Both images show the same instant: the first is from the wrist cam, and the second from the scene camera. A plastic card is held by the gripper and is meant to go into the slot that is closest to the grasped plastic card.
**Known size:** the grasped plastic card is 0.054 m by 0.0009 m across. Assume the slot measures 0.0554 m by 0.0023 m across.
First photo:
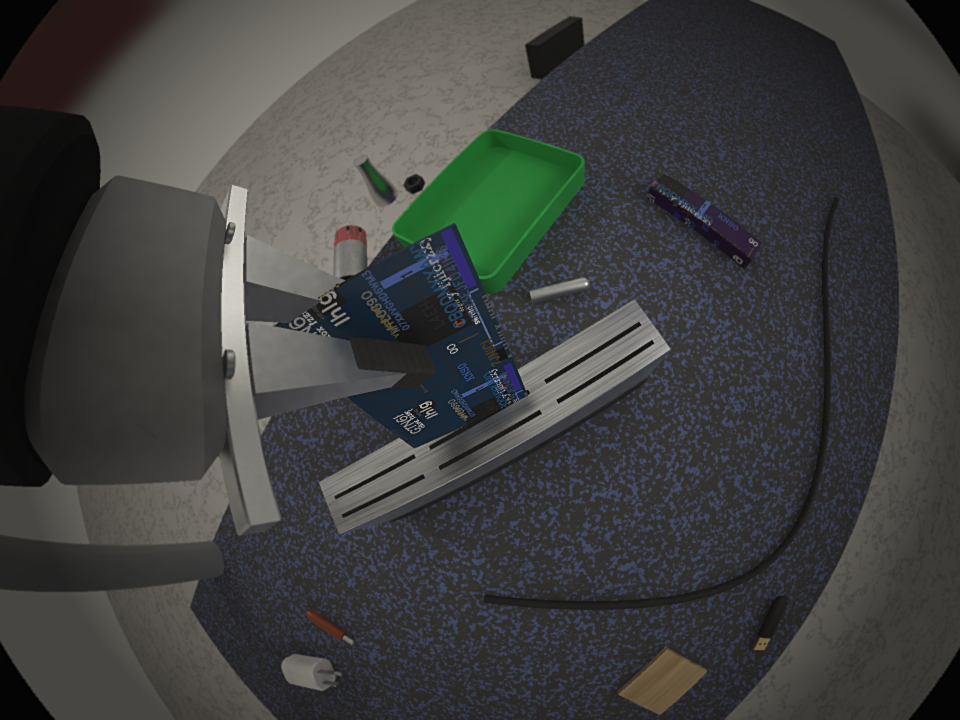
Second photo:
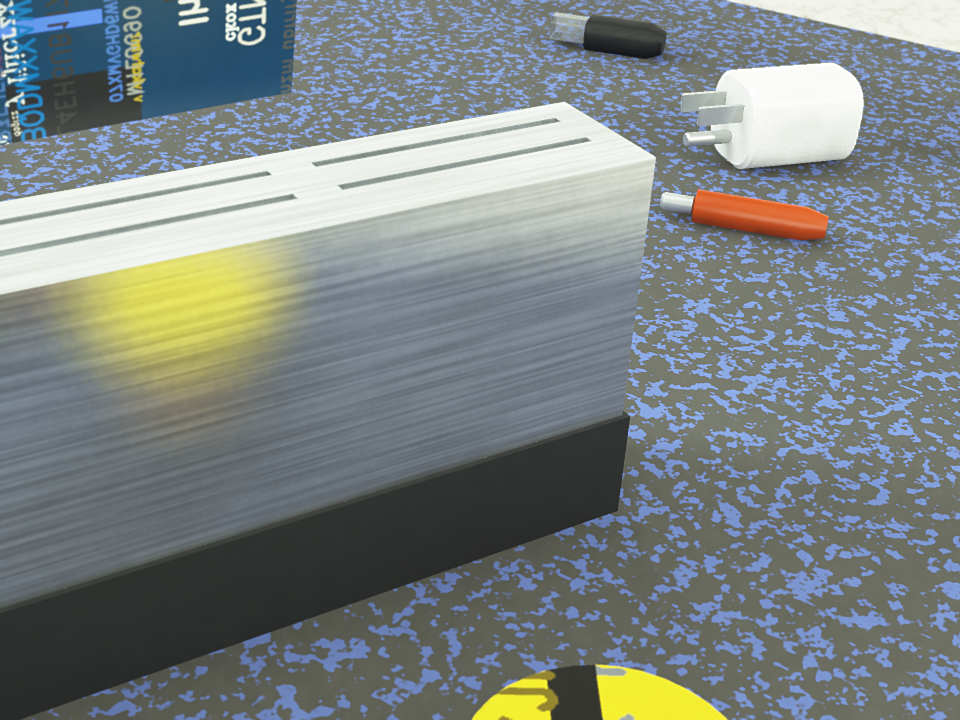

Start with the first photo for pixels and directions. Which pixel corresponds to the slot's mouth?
[478, 420]

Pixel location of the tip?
[469, 422]

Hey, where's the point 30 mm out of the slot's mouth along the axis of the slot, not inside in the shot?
[459, 412]

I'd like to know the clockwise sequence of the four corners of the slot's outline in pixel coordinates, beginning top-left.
[428, 445], [527, 389], [530, 393], [430, 449]

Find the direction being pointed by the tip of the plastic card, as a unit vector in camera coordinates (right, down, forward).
[0.29, 0.53, 0.79]

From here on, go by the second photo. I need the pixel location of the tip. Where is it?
[135, 119]

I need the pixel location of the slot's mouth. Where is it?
[145, 225]

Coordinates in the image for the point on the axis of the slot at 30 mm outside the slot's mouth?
[133, 54]

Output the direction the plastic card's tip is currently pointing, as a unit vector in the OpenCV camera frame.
[-0.14, 0.66, 0.74]

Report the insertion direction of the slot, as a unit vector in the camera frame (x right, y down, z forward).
[-0.06, 0.85, 0.52]

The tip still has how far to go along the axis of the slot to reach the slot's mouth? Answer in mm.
17.8 mm

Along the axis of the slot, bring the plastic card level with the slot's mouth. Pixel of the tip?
[143, 217]

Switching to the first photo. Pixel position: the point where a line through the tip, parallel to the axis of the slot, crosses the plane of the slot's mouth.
[479, 426]

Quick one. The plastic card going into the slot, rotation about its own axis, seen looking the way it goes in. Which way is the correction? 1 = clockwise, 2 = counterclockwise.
2

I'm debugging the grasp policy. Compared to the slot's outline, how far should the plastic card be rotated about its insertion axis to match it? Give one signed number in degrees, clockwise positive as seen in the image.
-3°

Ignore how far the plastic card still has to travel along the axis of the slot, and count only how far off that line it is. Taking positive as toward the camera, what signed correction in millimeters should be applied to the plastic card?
-1.9 mm

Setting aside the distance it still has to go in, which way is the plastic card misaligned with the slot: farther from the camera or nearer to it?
Nearer

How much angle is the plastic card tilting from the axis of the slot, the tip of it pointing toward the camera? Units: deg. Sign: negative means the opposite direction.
11

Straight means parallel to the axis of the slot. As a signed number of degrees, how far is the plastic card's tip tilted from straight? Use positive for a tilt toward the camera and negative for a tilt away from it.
+11°

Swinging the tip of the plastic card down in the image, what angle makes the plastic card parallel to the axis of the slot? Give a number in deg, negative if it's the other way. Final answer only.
-14

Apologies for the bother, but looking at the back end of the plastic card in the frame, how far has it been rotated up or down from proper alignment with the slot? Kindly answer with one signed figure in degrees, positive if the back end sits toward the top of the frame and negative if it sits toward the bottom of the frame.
+14°

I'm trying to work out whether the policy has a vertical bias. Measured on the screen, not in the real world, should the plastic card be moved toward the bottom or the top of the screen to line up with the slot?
Top

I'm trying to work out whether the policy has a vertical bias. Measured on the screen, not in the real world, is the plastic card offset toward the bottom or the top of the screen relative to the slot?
Bottom
